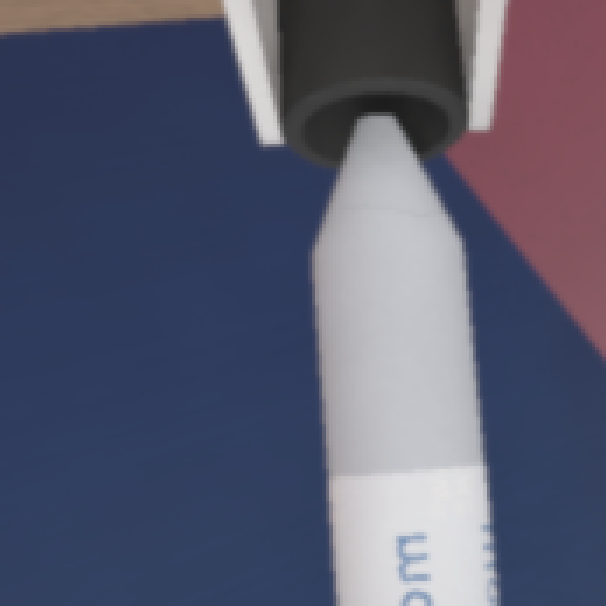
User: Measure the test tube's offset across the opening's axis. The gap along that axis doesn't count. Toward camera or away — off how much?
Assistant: 3.3 mm toward the camera.
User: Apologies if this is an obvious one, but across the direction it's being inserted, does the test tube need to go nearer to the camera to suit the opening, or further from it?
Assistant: further
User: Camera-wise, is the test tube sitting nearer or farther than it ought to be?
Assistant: nearer
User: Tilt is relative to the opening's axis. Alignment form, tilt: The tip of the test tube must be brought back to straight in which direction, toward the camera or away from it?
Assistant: The tip must be brought back 14° away from the camera.
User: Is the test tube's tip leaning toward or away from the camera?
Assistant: It's leaning toward the camera.
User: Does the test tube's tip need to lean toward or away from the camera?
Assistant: It needs to lean away from the camera.
